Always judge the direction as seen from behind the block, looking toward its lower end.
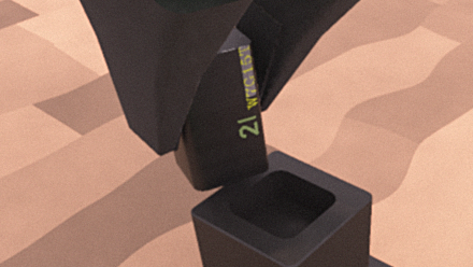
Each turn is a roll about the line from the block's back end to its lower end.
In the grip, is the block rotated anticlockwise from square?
No
